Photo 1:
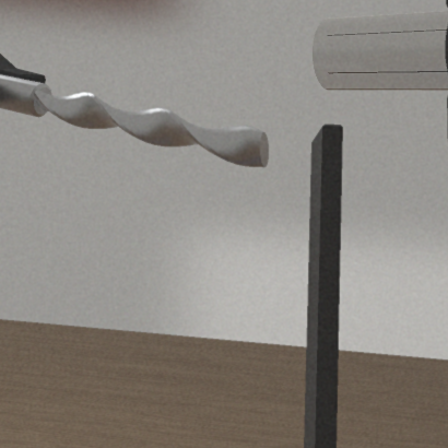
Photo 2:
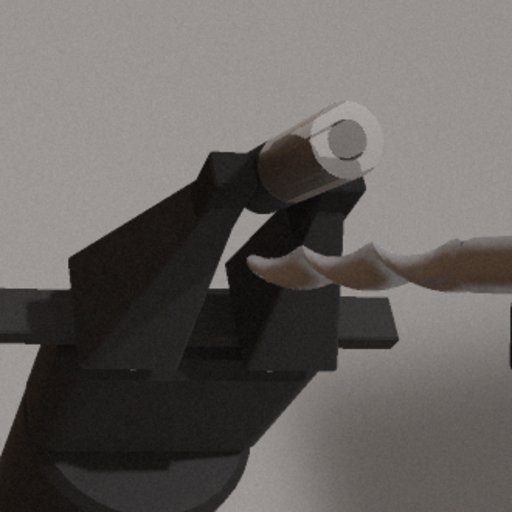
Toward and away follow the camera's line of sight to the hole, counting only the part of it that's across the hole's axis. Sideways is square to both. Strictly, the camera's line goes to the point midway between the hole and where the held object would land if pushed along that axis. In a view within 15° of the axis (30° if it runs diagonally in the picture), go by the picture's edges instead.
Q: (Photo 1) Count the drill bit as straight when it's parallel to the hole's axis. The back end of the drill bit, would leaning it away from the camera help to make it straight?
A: Yes

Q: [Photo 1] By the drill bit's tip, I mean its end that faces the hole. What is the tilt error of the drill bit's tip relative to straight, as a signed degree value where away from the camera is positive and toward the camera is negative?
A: +6°

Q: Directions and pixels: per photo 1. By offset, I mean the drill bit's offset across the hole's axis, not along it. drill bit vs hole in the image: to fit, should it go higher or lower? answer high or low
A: high

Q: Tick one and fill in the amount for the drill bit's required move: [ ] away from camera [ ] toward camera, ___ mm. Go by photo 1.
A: Away from camera, 21.8 mm

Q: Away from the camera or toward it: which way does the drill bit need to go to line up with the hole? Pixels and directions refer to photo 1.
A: away

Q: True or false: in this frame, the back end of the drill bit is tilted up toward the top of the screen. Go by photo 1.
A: True
